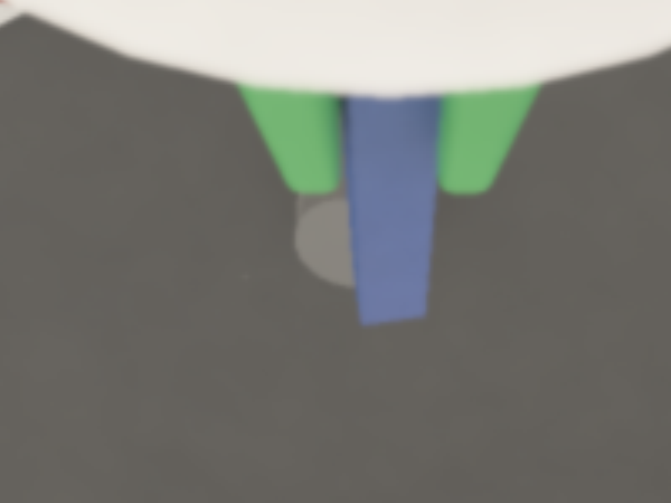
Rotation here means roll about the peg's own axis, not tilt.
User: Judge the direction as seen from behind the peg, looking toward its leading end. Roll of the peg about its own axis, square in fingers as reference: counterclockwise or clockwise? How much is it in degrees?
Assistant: counterclockwise, 8.9°
